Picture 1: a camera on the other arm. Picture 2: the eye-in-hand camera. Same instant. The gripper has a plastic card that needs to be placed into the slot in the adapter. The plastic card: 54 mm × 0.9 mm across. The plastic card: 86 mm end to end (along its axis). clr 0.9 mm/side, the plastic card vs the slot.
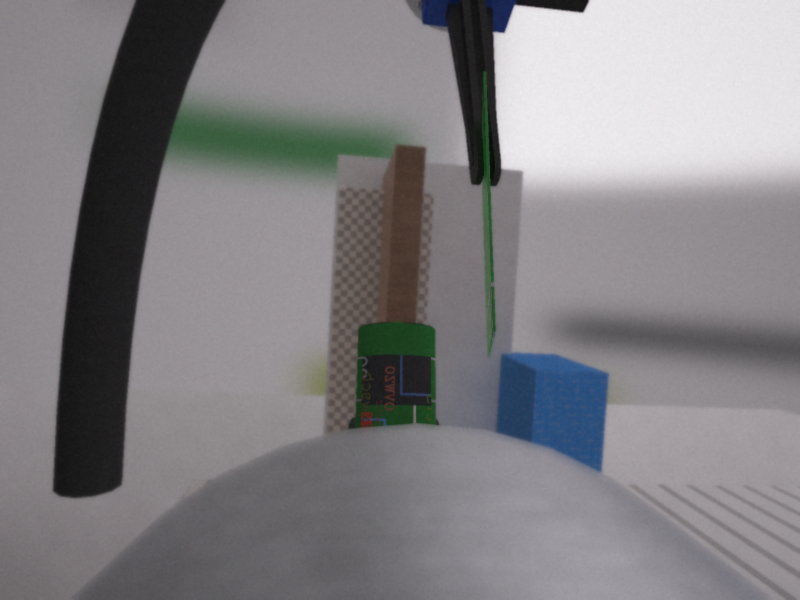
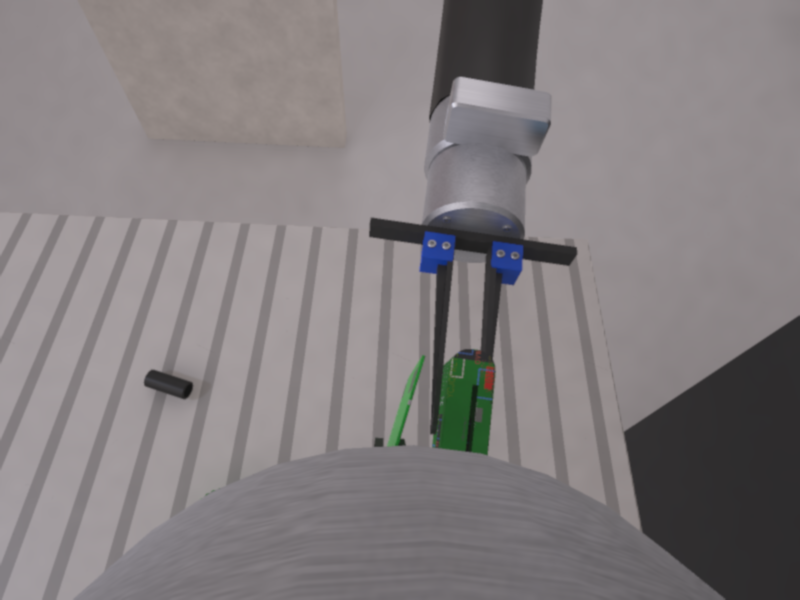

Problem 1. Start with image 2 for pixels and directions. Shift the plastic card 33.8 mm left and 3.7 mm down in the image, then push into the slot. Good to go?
No. That move goes the wrong way. Roll the plastic card 9° counterclockwise, as seen from its tail end. Shift the plastic card 33.8 mm right and 3.7 mm down in the image. Then guide it straight in.
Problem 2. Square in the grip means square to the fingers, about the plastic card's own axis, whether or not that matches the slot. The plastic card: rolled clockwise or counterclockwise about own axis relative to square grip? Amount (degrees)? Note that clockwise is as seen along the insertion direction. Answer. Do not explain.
clockwise, 15°
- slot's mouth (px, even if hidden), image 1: [389, 348]
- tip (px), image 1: [491, 346]
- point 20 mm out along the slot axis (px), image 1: [390, 290]
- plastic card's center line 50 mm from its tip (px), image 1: [486, 208]
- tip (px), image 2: [389, 441]
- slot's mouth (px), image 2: [468, 450]
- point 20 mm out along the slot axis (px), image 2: [477, 453]
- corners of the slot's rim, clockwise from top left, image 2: [472, 384], [478, 385], [464, 520], [458, 519]
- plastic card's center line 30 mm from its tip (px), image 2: [390, 444]
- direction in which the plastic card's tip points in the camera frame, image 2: [-0.03, 0.23, 0.97]
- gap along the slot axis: 1.3 mm
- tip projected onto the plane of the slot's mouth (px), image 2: [389, 441]
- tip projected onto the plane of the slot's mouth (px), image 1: [491, 350]
